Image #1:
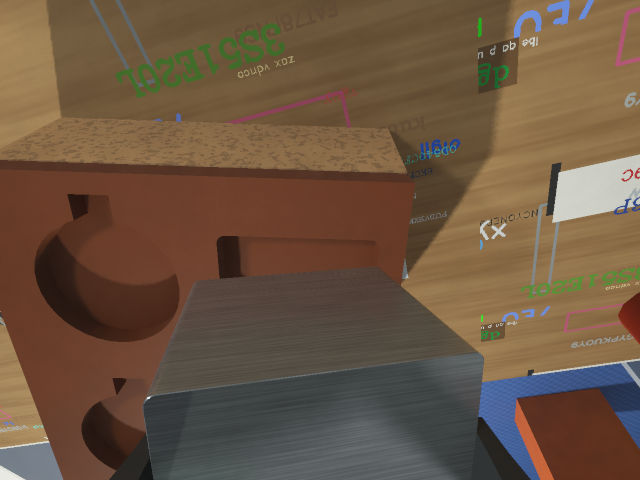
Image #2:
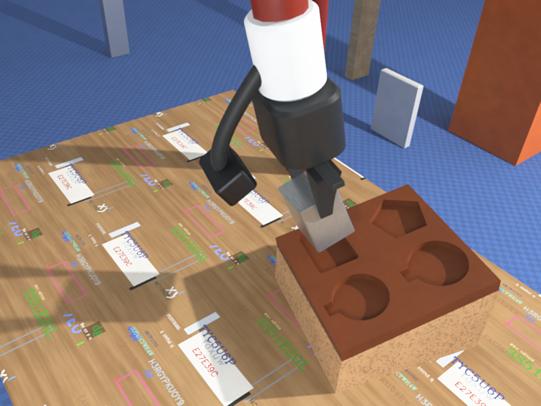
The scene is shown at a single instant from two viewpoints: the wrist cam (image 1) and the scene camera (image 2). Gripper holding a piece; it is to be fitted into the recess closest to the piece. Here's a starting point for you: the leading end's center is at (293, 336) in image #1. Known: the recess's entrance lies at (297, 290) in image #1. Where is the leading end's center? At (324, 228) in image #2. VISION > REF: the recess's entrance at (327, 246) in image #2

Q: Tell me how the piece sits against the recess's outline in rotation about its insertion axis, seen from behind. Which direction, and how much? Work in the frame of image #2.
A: Counterclockwise, 2 degrees

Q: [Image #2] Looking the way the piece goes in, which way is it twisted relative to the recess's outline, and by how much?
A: Counterclockwise, 2°

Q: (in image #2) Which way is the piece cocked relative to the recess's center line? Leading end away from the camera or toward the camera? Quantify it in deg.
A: toward, 7°

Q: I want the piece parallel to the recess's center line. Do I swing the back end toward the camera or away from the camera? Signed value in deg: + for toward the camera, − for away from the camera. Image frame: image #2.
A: 7

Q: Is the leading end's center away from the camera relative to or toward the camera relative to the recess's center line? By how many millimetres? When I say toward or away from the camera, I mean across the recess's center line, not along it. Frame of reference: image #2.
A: away, 0.4 mm
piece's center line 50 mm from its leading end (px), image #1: (328, 471)
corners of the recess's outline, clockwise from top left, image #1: (215, 235), (380, 240), (369, 338), (224, 334)
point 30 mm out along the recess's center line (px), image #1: (291, 342)
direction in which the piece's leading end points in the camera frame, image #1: [-0.19, -0.23, 0.95]
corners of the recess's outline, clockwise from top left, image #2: (297, 236), (333, 221), (359, 257), (320, 273)
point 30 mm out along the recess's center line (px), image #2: (324, 226)
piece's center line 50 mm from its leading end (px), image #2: (306, 189)
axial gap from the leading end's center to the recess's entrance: 26.9 mm
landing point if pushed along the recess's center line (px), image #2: (327, 246)
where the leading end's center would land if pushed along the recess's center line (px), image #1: (298, 291)

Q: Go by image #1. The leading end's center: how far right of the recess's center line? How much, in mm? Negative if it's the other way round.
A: 0.4
